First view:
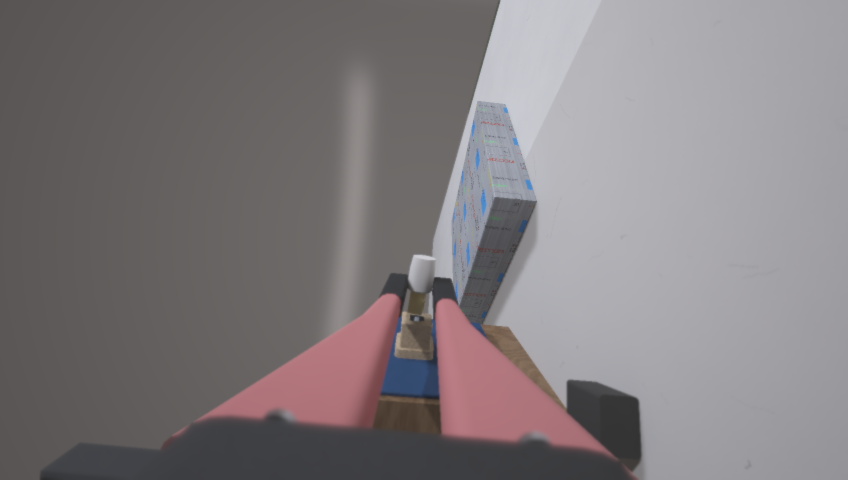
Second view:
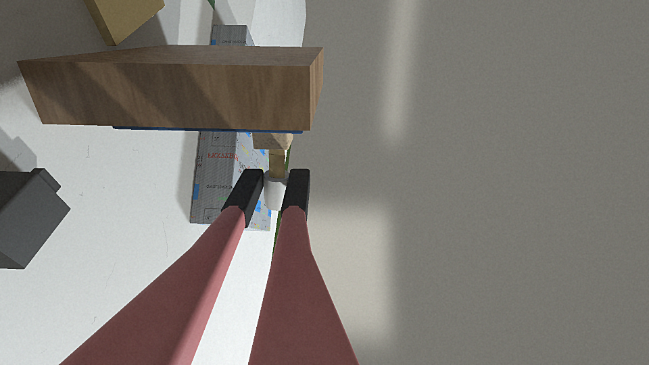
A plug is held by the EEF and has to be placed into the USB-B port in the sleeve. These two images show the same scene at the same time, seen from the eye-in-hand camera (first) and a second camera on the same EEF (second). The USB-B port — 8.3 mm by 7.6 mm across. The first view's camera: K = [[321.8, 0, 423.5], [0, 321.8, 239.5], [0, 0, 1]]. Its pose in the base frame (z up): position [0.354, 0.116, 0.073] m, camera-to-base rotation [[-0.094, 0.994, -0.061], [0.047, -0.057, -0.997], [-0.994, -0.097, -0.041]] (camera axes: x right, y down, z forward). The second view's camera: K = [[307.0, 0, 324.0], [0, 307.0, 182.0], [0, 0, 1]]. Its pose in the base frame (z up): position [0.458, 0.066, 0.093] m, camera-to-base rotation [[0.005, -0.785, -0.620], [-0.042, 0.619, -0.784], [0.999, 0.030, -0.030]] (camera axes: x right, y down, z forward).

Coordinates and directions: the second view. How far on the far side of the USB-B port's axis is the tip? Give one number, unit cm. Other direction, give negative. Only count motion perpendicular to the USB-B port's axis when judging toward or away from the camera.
-0.09
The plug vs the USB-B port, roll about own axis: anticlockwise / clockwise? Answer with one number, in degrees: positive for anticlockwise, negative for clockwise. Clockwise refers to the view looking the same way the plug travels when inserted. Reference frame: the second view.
-11
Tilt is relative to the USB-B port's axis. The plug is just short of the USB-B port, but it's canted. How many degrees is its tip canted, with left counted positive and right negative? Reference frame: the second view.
-3°
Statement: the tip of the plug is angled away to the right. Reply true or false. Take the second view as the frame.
true
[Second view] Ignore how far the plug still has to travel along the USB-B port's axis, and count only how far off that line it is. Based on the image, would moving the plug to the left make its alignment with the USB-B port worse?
No
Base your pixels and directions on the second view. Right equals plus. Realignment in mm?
-1.0 mm
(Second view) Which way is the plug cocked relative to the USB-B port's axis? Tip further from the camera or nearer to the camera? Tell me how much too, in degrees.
2° nearer
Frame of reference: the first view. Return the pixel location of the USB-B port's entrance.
(417, 318)
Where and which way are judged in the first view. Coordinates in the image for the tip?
(415, 312)
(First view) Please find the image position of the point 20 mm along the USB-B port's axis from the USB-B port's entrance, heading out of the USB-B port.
(420, 281)
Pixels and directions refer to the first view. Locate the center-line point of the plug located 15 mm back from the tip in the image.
(420, 284)
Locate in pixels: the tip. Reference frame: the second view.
(276, 151)
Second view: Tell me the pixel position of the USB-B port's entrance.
(274, 143)
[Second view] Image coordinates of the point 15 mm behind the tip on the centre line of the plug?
(276, 179)
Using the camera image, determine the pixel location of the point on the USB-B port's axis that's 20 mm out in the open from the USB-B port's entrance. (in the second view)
(276, 182)
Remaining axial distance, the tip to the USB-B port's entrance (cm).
0.35 cm
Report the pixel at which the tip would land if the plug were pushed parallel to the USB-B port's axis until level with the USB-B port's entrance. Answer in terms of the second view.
(276, 144)
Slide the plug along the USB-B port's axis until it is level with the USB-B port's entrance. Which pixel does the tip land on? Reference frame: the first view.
(414, 318)
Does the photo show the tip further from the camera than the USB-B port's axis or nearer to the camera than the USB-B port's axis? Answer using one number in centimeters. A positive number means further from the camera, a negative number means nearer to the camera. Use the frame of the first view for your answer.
-0.07
